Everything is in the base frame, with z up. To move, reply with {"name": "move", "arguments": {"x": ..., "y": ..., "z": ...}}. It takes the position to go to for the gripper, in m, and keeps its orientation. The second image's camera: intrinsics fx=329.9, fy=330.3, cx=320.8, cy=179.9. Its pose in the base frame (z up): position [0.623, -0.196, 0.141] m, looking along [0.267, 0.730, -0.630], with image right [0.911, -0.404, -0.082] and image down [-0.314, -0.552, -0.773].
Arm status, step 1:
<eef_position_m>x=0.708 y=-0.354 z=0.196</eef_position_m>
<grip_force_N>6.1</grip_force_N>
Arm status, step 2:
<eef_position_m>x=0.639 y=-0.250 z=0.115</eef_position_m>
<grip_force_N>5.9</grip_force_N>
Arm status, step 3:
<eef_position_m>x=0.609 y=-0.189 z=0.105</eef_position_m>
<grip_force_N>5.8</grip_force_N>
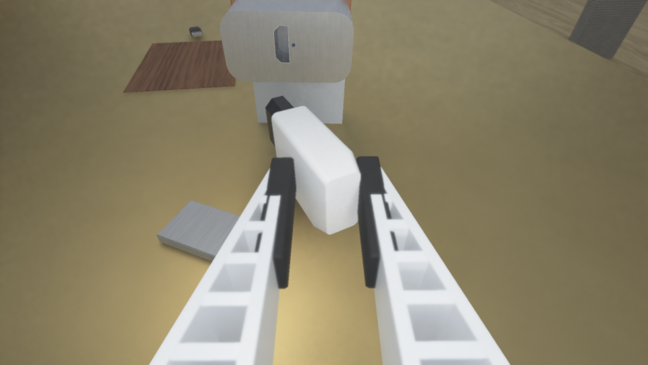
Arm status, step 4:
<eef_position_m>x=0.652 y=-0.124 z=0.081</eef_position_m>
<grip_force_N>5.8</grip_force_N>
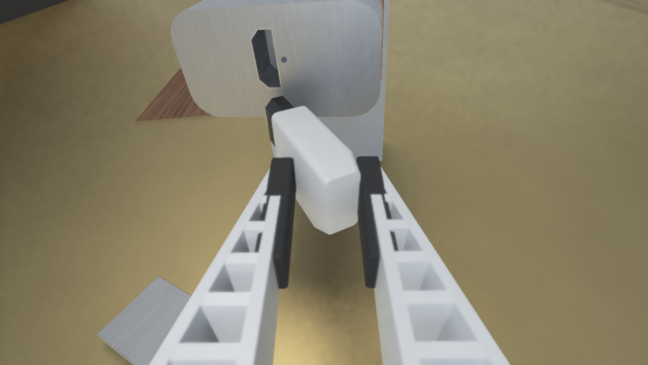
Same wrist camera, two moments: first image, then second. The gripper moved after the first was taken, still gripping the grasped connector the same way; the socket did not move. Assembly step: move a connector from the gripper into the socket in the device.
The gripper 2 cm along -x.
{"name": "move", "arguments": {"x": 0.632, "y": -0.124, "z": 0.081}}
